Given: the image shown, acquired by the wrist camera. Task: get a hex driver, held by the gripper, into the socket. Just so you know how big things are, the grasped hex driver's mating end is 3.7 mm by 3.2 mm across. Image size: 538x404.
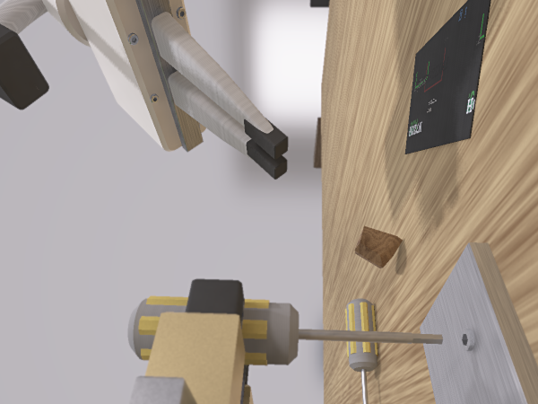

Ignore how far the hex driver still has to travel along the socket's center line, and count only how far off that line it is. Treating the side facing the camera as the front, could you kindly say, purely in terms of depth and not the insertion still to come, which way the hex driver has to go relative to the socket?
Toward the back
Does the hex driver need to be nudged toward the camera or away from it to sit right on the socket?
Away from it
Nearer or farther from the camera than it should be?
nearer
